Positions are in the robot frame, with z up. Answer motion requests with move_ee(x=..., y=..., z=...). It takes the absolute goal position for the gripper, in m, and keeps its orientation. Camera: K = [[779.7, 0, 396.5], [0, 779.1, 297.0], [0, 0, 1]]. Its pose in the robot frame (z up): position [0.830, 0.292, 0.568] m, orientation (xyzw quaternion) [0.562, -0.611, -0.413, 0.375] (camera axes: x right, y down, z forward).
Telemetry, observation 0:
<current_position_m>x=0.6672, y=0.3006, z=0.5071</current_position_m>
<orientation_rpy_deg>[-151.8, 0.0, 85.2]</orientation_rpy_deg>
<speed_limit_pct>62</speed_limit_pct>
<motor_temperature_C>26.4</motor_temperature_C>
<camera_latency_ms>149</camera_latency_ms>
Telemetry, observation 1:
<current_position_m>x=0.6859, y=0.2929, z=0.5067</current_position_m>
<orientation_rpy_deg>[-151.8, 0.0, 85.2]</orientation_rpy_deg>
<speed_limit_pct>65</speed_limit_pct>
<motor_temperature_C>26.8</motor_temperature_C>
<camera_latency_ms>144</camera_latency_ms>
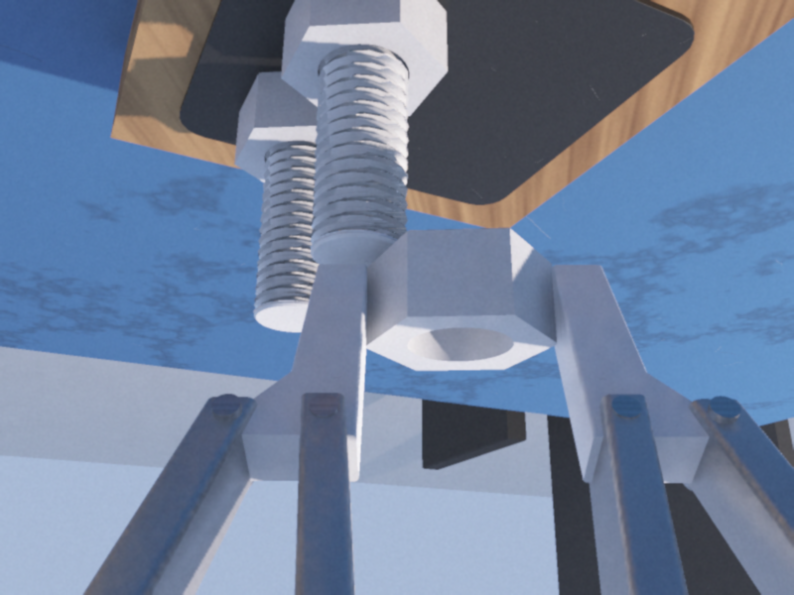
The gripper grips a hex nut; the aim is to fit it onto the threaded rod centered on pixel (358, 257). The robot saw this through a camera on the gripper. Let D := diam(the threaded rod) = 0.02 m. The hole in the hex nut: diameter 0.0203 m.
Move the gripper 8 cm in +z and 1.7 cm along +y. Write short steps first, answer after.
Now at x=0.6859, y=0.2929, z=0.5067
Move by x=0.0000, y=0.0170, z=0.0800
x: 0.6859 + 0.0000 = 0.6859
y: 0.2929 + 0.0170 = 0.3099
z: 0.5067 + 0.0800 = 0.5867
=> move_ee(x=0.6859, y=0.3099, z=0.5867)
